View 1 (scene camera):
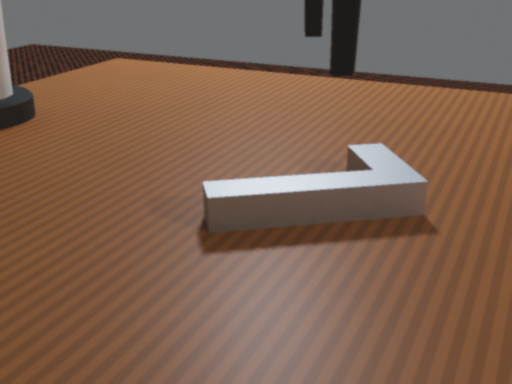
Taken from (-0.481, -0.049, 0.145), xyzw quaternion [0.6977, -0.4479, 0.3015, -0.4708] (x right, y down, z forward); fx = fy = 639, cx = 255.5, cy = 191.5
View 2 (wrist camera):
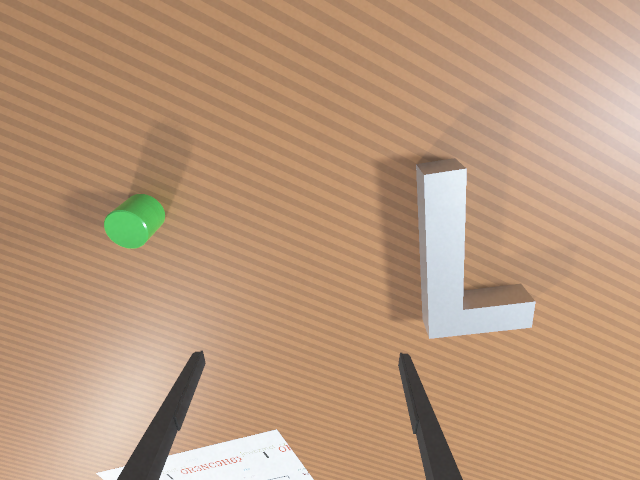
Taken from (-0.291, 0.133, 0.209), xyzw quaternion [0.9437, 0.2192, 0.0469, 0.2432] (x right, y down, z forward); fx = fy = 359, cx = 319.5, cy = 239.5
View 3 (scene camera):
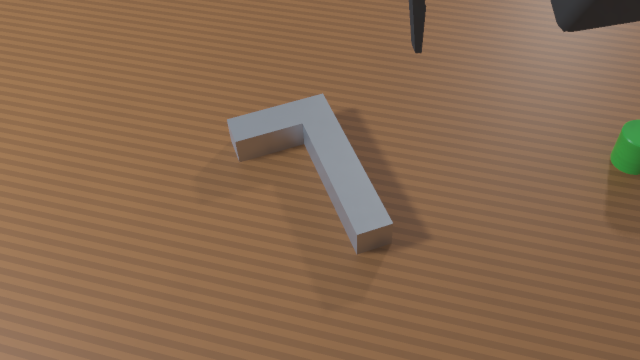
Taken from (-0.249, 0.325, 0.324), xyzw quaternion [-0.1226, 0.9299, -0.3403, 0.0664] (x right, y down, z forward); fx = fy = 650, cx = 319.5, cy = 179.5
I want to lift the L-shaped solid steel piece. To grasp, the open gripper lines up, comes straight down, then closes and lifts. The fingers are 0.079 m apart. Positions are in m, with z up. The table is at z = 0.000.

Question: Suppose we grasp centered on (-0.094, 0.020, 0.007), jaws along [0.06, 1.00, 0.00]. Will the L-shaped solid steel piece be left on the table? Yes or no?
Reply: Yes

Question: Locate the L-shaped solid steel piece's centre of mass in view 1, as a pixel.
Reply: (333, 190)
